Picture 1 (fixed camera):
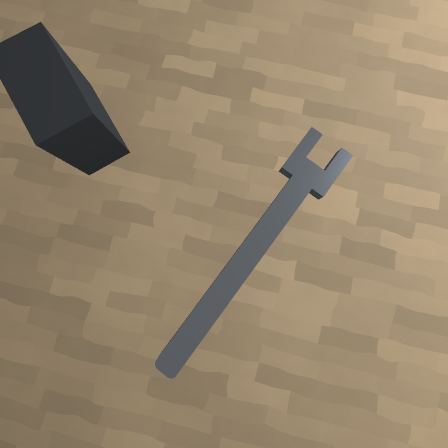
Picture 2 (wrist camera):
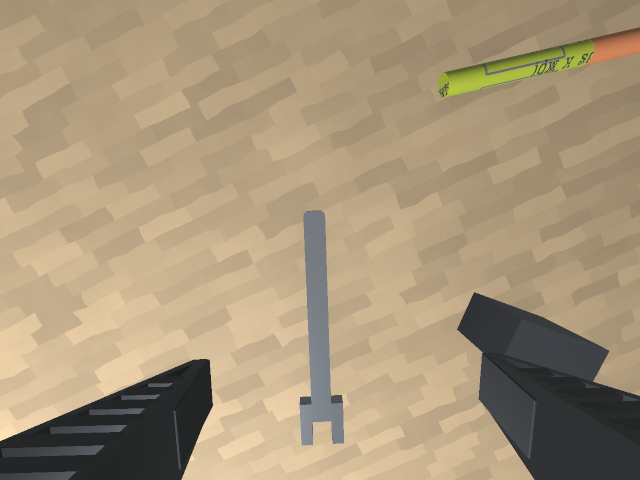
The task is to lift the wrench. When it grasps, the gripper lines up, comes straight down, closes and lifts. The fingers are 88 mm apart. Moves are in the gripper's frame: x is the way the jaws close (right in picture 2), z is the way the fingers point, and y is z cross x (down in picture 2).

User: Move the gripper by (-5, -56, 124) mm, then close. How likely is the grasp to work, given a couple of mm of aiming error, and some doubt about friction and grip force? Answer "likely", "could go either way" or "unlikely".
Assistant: unlikely

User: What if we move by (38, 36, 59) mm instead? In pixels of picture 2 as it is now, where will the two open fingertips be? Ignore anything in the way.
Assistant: (323, 371) and (479, 367)

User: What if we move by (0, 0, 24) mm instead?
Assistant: (233, 344) and (445, 339)
